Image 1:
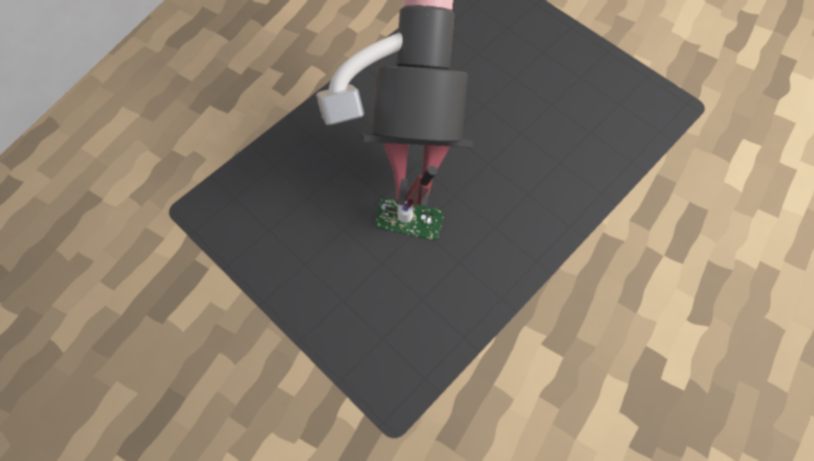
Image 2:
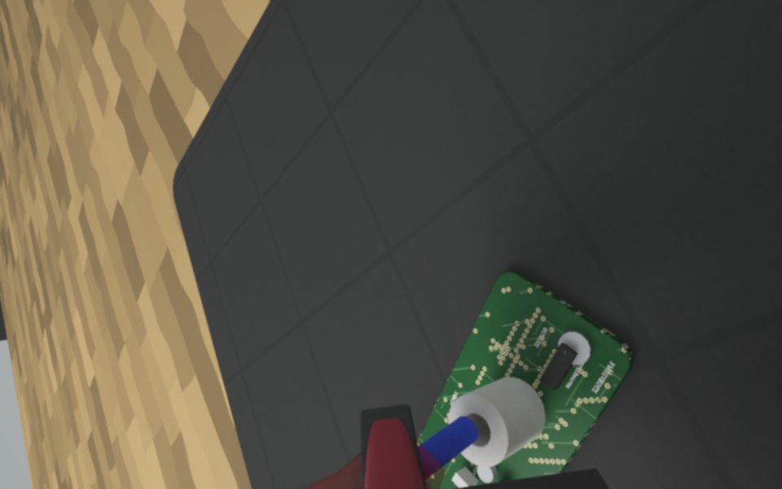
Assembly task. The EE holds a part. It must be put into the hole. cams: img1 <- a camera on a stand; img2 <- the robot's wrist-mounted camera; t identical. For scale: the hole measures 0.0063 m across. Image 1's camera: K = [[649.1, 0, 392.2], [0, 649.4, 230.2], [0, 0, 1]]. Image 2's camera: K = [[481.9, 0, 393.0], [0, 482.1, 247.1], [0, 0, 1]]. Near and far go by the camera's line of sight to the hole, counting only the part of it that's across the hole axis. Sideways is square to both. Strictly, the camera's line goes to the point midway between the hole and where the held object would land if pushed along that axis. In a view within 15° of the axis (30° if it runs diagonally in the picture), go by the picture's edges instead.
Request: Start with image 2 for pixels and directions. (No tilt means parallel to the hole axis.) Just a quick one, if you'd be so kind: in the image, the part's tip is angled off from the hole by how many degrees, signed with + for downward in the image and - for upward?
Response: -7°
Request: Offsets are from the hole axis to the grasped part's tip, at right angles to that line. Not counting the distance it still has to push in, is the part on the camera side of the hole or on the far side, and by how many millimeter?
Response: On the far side, 1 mm.
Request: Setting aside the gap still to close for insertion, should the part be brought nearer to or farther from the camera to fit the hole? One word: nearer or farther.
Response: nearer
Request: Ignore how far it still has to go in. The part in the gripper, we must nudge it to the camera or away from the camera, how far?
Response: To the camera, 1 mm.
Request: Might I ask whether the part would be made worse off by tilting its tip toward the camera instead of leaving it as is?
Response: Yes
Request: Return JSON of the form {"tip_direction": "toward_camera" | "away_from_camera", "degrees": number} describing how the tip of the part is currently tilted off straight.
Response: {"tip_direction": "toward_camera", "degrees": 14}
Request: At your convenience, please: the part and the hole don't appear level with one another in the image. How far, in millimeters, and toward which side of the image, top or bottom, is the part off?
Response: Toward the top, 1 mm
